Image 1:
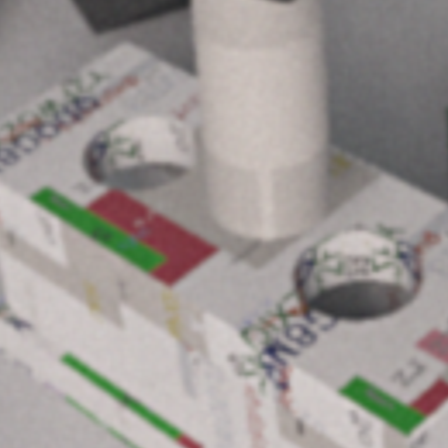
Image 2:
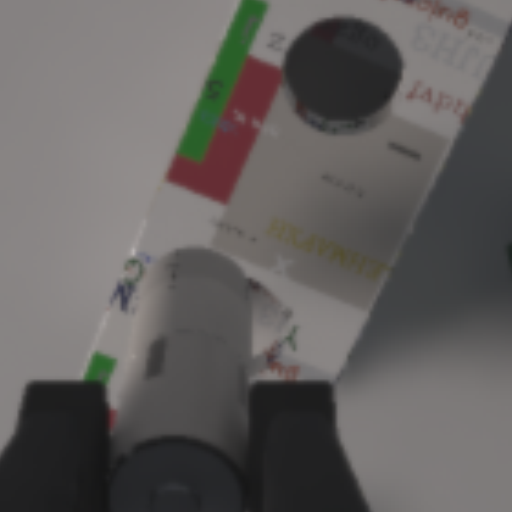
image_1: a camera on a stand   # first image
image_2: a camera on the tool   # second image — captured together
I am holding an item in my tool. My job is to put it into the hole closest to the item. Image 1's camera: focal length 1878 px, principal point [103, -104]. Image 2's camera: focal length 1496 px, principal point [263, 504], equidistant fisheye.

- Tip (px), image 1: [269, 202]
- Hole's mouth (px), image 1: [357, 275]
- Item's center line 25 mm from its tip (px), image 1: [258, 18]
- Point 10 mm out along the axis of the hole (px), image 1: [351, 209]
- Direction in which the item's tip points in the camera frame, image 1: [0.09, 0.88, 0.46]
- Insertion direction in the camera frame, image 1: [0.15, 0.86, 0.49]
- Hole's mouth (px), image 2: [228, 328]
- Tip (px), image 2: [195, 298]
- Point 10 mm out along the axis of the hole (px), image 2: [222, 357]
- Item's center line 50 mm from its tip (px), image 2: [175, 502]
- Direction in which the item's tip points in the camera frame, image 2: [0.00, -0.51, 0.86]
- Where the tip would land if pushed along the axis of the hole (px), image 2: [204, 267]
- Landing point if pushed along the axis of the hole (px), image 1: [279, 279]
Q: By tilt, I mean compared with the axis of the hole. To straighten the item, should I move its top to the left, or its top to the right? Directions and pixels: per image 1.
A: Top to the left
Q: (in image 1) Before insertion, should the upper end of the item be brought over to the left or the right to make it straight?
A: left
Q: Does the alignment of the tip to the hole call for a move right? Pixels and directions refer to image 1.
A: Yes
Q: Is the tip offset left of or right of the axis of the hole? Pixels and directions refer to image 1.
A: Left
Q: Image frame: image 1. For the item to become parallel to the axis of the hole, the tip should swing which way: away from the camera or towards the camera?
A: Away
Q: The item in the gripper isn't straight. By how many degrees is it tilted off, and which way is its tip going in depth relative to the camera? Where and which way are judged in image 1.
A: 2.2°, tip toward the camera
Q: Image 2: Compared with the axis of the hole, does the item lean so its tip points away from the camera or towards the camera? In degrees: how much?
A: Towards, 1.3°
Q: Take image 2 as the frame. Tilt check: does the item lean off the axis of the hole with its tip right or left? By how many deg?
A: Left, 3.7°
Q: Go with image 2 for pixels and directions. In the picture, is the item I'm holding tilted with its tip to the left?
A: Yes
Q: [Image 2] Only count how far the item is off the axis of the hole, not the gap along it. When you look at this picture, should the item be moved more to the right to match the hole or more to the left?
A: right
